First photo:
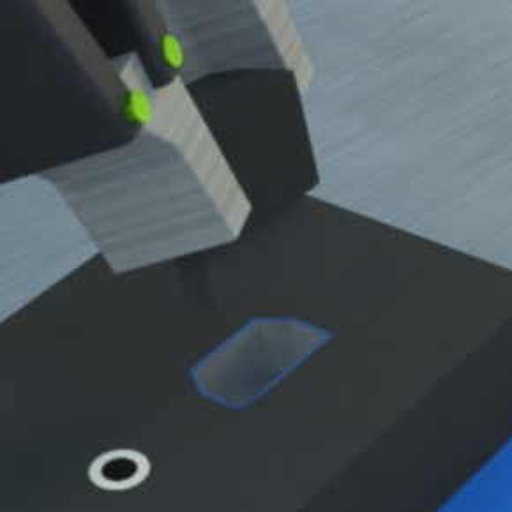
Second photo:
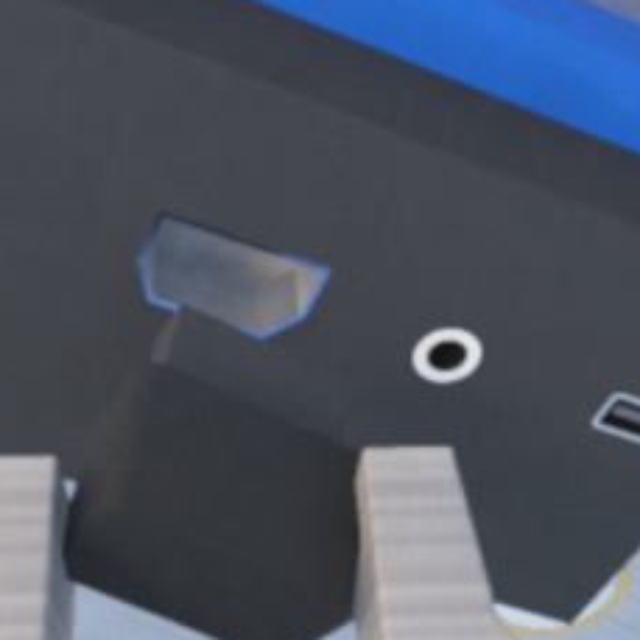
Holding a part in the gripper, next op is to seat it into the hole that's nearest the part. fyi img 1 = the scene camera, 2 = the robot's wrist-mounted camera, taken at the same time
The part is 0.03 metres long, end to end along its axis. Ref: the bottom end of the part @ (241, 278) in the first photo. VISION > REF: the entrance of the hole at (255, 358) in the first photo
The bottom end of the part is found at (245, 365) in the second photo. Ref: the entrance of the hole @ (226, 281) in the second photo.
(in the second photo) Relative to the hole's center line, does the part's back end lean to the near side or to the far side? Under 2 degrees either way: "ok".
far side
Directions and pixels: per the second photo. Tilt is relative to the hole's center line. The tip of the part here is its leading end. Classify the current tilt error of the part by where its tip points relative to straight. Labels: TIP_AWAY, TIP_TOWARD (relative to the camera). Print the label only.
TIP_TOWARD
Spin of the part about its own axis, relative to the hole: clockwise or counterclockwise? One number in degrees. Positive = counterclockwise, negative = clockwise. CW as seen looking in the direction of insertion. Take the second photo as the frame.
-4
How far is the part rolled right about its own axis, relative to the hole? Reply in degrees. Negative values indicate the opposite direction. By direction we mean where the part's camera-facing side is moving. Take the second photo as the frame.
4
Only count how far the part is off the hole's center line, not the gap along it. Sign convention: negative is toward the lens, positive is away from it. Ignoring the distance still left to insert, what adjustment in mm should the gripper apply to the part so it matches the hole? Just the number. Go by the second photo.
-1
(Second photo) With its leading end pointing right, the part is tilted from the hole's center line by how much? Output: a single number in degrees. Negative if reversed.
13
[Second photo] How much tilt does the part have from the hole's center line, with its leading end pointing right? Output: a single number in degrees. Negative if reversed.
13
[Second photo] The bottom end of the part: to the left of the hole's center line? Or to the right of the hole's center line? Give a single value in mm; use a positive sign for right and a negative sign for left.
2
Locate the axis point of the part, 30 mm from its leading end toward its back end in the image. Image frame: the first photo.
(195, 99)
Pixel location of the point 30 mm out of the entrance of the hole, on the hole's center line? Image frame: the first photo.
(241, 206)
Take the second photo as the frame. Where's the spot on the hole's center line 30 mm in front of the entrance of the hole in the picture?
(234, 432)
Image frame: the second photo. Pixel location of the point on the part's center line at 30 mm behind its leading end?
(197, 589)
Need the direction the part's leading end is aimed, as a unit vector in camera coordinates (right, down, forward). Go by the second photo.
[0.20, -0.71, 0.68]
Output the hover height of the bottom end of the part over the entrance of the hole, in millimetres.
17 mm
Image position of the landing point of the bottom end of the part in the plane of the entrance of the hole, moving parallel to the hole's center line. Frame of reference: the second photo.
(240, 283)
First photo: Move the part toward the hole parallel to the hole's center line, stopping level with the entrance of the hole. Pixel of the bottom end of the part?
(249, 364)
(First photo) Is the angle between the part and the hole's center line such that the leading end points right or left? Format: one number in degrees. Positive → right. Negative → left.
8
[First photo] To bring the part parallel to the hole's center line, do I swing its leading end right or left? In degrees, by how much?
left, 8 degrees
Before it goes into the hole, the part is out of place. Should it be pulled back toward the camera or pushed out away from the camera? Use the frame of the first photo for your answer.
Pushed out
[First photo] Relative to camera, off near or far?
Near
